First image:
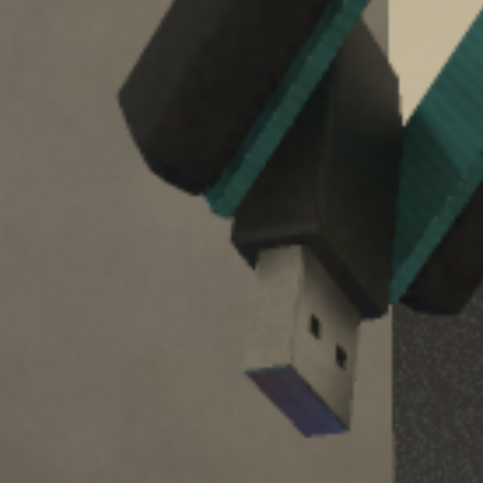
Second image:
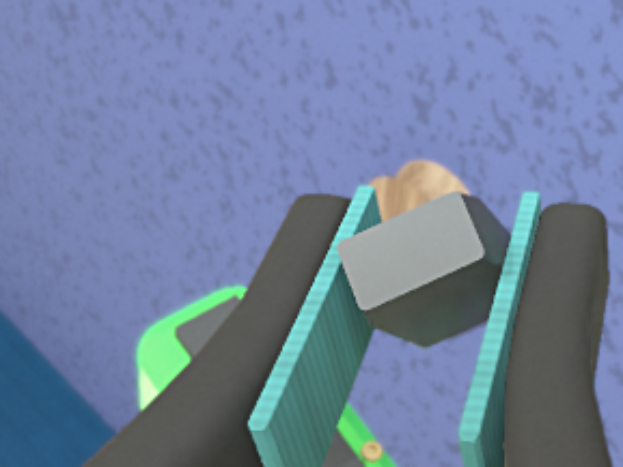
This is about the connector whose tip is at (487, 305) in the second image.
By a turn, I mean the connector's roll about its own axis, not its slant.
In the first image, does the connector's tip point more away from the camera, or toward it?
Toward
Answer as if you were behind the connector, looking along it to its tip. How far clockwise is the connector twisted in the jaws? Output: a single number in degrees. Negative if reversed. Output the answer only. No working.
-27.5
